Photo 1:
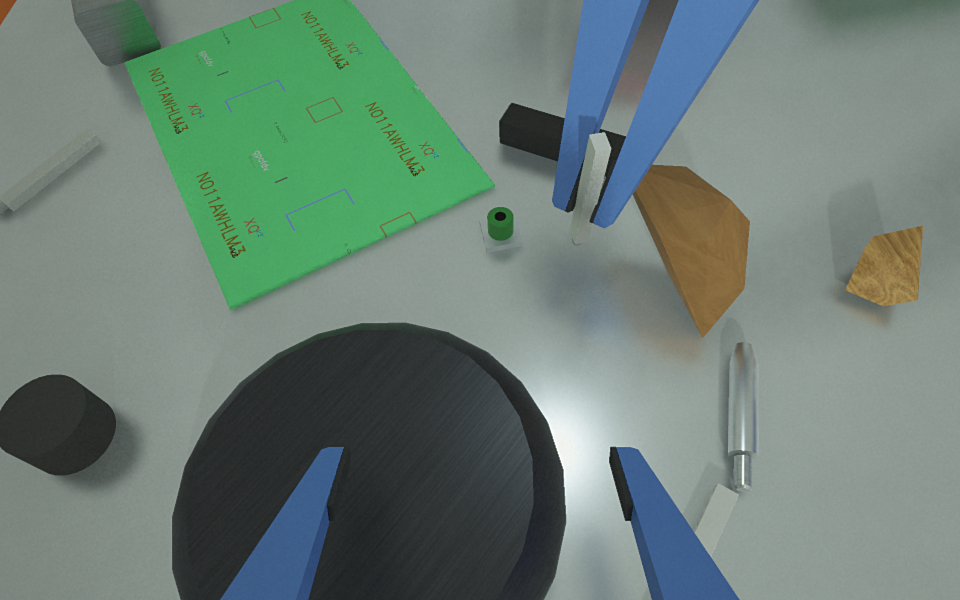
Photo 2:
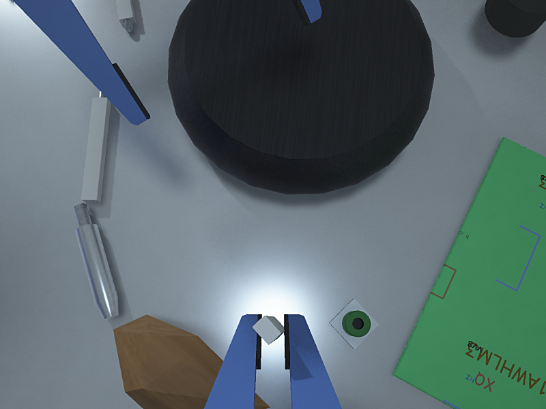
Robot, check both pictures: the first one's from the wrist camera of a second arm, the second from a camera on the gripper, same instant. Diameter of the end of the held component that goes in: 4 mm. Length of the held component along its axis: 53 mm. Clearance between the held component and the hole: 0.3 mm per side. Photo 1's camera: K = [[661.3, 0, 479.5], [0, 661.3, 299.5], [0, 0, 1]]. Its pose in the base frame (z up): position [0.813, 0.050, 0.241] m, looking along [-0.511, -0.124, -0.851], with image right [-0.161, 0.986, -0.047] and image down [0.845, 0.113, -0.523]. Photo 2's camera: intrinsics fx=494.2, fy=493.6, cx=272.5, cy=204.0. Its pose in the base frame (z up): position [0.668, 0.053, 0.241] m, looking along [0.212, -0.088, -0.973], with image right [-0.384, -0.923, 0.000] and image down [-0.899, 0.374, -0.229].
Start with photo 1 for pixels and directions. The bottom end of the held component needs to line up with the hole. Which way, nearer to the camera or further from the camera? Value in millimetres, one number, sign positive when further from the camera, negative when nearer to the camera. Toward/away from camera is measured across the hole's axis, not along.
13.4
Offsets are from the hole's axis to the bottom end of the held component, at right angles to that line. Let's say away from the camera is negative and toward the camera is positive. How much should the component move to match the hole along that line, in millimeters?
-13.4 mm
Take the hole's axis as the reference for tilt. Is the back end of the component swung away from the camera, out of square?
No
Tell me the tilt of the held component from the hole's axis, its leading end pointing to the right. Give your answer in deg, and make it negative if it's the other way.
-3
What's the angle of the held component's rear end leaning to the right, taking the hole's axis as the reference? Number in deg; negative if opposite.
3
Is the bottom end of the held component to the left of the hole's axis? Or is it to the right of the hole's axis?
Right
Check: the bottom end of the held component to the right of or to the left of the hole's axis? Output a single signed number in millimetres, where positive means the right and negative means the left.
29.0
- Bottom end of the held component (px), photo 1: x=576, y=243
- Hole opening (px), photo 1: x=500, y=216
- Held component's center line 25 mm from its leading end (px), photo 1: x=586, y=200
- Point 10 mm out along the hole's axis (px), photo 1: x=499, y=199
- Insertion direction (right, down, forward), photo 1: [0.05, 0.52, 0.85]
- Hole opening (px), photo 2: x=358, y=323
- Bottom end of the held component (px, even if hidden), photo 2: x=276, y=327
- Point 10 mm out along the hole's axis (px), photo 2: x=362, y=323
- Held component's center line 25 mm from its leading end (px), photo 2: x=272, y=328
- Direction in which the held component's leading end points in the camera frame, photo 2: [0.06, 0.23, 0.97]
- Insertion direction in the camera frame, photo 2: [0.00, 0.23, 0.97]
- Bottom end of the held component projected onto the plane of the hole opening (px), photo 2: x=276, y=327
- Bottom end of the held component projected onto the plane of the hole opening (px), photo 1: x=576, y=247
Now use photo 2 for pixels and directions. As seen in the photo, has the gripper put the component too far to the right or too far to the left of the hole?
It has put it too far to the left.
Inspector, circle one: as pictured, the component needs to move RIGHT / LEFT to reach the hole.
Right
